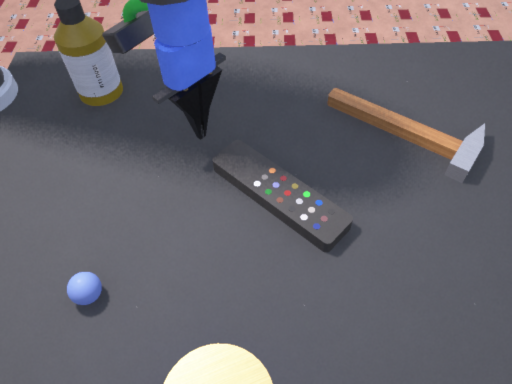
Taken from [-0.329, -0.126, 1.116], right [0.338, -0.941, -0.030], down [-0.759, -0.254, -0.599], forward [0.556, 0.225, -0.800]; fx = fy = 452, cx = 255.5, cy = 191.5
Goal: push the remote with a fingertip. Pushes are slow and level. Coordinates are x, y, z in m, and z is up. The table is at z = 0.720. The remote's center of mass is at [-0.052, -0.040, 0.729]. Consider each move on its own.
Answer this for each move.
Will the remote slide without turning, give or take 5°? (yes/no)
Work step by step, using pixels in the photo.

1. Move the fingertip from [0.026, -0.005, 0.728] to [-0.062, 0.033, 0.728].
Center of mass: [278, 192]
Path: [271, 134] to [212, 182]
Looking along the push, its line passes 0.063 m right of the center of mass.
Pushing on the right turns it counterclockwise.
Answer: no

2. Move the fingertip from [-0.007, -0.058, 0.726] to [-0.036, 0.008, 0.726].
Center of mass: [278, 192]
Path: [306, 166] to [242, 171]
Looking along the push, its line passes 0.034 m right of the center of mass.
Pushing on the right turns it counterclockwise.
Answer: no

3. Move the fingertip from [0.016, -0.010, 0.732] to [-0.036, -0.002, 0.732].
Center of mass: [278, 192]
Path: [272, 139] to [250, 170]
Looking along the push, its line passes 0.040 m right of the center of mass.
Pushing on the right turns it counterclockwise.
Answer: no

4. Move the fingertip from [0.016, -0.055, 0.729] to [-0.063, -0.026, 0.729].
Center of mass: [278, 192]
Path: [309, 150] to [262, 196]
Looking along the push, its line passes 0.009 m right of the center of mass.
Pushing on the right turns it counterclockwise.
Answer: no

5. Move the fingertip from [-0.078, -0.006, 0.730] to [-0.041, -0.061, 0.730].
Center of mass: [278, 192]
Path: [240, 201] to [300, 188]
Looking along the push, its line passes 0.002 m right of the center of mass.
That leaves almost no lever to turn it.
Answer: yes

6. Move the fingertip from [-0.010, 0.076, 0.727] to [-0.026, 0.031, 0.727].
Center of mass: [278, 192]
Path: [196, 141] to [226, 160]
The line of the push goes through the center of mass.
That leaves almost no lever to turn it.
Answer: yes
